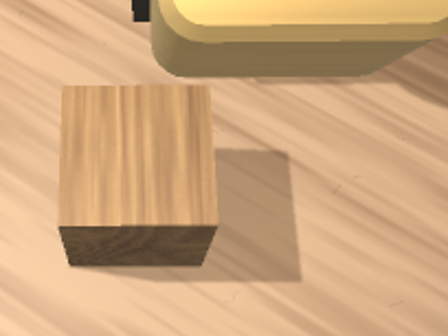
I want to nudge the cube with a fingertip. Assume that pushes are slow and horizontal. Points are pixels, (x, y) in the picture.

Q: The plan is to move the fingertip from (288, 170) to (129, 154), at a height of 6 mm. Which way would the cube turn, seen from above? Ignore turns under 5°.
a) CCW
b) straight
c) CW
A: a
